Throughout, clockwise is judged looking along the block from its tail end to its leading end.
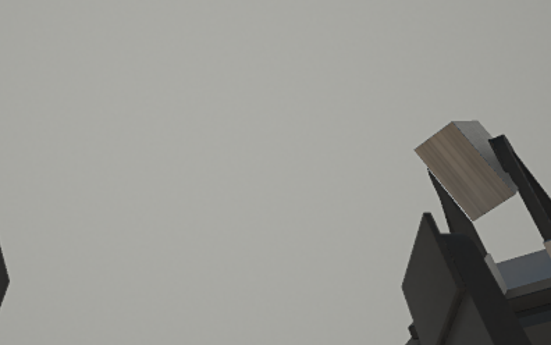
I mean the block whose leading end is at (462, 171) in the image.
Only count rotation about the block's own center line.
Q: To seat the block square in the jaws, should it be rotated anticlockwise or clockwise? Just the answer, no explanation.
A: anticlockwise
